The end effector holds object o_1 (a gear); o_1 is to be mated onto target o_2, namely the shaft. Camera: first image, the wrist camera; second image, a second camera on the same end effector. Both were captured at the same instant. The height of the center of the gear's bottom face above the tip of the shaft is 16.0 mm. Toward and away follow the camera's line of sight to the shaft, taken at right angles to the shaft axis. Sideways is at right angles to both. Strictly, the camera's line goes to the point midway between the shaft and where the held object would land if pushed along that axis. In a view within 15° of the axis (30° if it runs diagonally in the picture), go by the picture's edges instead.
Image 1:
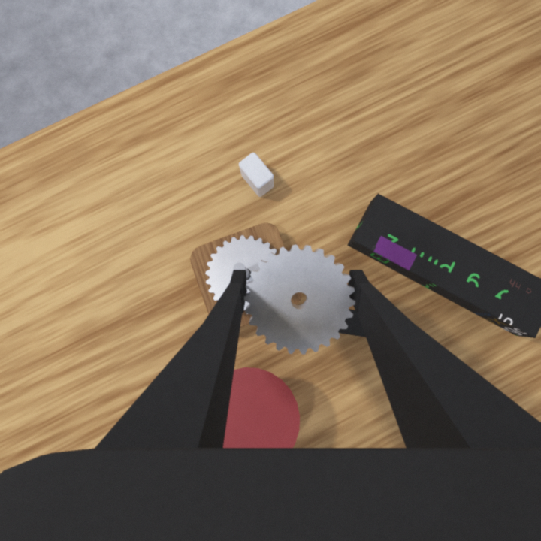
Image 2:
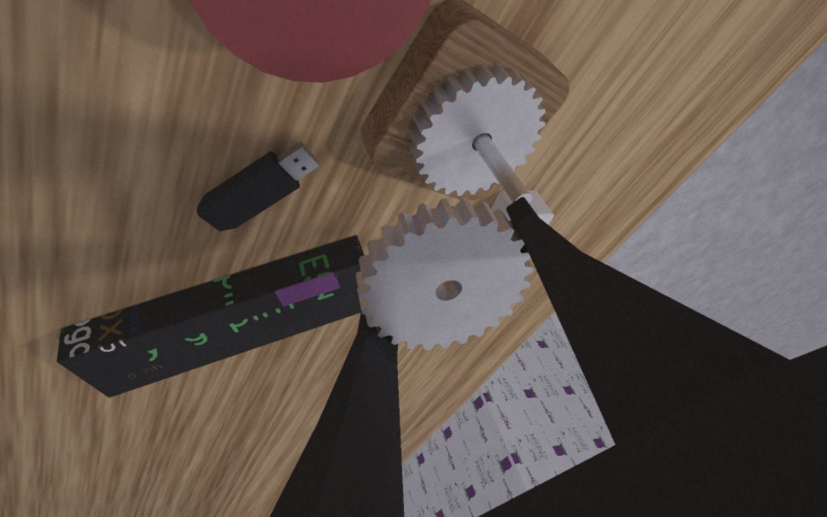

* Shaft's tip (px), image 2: [523, 201]
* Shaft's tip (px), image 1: [239, 268]
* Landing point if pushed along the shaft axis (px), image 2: [423, 235]
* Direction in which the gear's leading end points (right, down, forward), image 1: [0.01, -0.10, 0.99]
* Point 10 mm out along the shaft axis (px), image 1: [237, 266]
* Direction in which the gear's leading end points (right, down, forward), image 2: [-0.22, -0.63, 0.75]
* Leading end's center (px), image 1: [298, 297]
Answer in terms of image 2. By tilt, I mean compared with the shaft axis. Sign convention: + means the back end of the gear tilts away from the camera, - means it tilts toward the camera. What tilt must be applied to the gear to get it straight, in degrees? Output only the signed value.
+11
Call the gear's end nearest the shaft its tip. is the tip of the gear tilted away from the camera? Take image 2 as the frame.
yes
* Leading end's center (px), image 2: [440, 270]
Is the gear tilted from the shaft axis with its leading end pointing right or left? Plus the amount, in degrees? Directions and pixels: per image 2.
Right, 1°
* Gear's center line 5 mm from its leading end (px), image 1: [298, 298]
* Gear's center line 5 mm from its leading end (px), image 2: [444, 280]
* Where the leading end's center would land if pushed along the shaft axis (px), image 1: [296, 297]
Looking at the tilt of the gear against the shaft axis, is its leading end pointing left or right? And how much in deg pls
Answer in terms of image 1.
0°
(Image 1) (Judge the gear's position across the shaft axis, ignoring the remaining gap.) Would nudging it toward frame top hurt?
No
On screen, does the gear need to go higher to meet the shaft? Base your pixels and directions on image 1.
Yes
